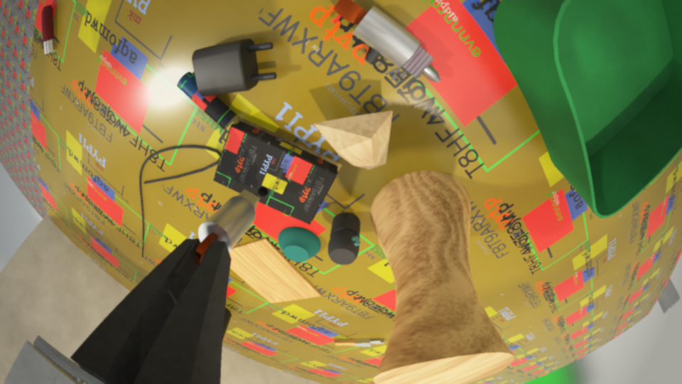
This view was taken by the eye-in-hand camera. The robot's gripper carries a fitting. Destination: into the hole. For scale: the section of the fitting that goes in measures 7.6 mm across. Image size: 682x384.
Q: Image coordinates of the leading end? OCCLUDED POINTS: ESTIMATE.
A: (256, 195)
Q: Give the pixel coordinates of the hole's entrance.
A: (262, 191)
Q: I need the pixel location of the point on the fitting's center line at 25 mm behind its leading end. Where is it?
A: (240, 211)
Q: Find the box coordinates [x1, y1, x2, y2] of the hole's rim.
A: [257, 186, 268, 196]
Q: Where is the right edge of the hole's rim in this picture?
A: (267, 191)
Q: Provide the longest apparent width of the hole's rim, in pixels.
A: 11
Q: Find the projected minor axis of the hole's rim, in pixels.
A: 10
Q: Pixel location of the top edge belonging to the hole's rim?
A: (262, 186)
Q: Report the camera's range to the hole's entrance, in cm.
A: 18.9 cm
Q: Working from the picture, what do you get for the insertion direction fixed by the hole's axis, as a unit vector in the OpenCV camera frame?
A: [0.00, -0.41, 0.91]
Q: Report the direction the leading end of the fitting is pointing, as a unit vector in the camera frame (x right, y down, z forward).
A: [0.12, -0.38, 0.92]
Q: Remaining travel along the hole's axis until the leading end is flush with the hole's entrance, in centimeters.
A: 0.69 cm
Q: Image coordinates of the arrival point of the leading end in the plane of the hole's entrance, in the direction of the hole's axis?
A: (258, 191)
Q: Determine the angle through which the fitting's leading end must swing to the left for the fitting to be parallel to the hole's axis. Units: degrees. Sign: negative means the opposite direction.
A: 7
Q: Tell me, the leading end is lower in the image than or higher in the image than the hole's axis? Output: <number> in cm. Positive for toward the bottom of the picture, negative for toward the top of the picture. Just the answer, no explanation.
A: -0.03
